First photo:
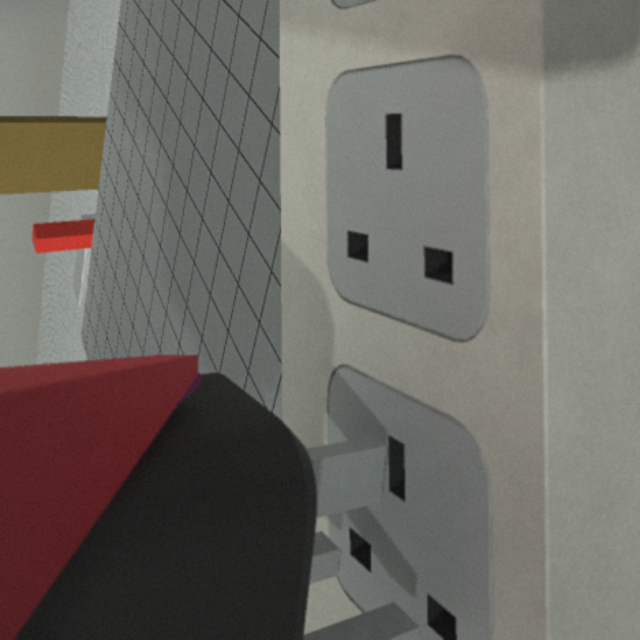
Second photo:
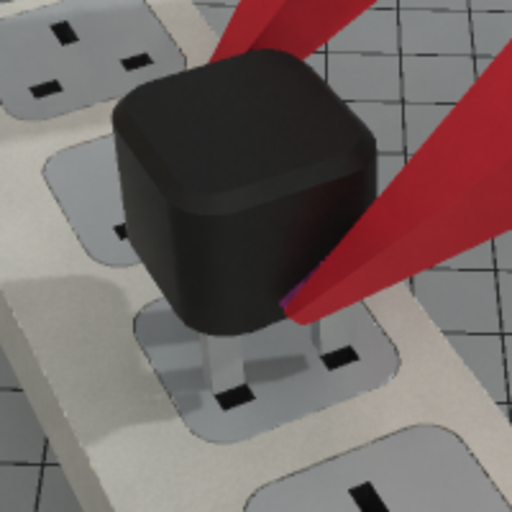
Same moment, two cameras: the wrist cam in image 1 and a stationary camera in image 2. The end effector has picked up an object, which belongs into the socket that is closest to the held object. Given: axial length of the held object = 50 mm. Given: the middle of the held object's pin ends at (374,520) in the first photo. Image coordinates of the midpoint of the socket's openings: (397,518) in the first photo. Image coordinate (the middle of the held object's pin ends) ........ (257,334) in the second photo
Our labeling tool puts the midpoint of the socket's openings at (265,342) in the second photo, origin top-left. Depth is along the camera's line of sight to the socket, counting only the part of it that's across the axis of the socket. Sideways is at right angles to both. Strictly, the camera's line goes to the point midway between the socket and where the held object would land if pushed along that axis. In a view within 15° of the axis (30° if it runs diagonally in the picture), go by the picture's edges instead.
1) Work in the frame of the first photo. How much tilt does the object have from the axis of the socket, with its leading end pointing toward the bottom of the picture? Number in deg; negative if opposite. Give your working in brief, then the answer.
Leading end at (374,520)
30 mm back along its center line: (160,577)
If it were straight, that would be at (159,610)
The difference has a component of 30.7 px toward the top of the picture
At about 9.33 px/mm, that's 30.7 / 9.33 = 3.3 mm
Its back end leans asin(3.3 / 30) = 6° that way, so its leading end points toward the bottom of the picture
So: 6

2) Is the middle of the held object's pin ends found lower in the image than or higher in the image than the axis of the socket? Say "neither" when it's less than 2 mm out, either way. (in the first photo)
neither

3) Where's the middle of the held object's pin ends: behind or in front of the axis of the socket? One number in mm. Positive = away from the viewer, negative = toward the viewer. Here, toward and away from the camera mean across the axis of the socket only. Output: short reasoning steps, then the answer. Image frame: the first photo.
The first photo: leading end at (374,520), socket at (397,518)
The second photo: leading end at (257,334), socket at (265,342)
Let g be the gap along the axis, d the offset away from the first photo's camera, and s the offset downward in the first photo
s ≈ -1.0 mm
In the first photo it looks 3.2 mm out along the axis: 0.88 g + 0.48 d = 3.2
In the second photo it looks 1.5 mm out along the axis: 0.65 g - 0.65 d - 0.38 s = 1.5
Solving: g = 3.0 mm, d = 1.2 mm
So: 1.2

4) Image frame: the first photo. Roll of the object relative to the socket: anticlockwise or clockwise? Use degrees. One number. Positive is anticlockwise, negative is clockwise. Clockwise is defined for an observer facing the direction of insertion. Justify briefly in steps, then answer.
Across its leading end, its midline runs from (365,601) to (382,440)
Matched to the socket, that would run from (366,601) to (381,440)
So it's rolled about 1° clockwise
So: -1

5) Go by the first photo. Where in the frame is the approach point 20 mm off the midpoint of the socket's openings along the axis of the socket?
(267,574)

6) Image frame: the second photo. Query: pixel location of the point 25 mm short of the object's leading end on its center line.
(249,231)

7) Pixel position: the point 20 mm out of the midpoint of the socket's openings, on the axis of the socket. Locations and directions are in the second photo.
(266,270)

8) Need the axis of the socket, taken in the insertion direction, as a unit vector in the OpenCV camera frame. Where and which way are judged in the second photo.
[0.00, 0.73, 0.69]

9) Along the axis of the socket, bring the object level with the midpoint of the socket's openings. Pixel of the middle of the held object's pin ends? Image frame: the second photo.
(257,344)

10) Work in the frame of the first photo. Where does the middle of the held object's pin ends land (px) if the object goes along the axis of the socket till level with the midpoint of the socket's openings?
(391,513)

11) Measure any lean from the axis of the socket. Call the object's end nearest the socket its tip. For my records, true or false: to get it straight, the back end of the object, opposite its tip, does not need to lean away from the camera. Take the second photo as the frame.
True

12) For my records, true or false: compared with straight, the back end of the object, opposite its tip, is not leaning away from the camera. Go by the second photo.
False
